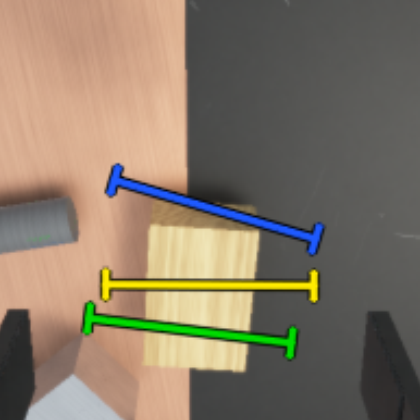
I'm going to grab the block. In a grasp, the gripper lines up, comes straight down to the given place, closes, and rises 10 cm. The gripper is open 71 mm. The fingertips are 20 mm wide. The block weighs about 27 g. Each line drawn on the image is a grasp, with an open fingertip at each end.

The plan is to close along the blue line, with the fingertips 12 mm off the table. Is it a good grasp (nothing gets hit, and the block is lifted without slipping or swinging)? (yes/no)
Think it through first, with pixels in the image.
Open fingertips: (114, 180) and (315, 238)
Way in: clear.
The fingers overlap it by 12 mm from their tips.
Width at the pads: 36 mm
Once gripped, the pads press on it about 5° from head-on.
Weight: about 27 g
Center of mass: (199, 285), 24 mm horizontally from the middle of where it's gripped
The pads can hold that.
Answer: yes
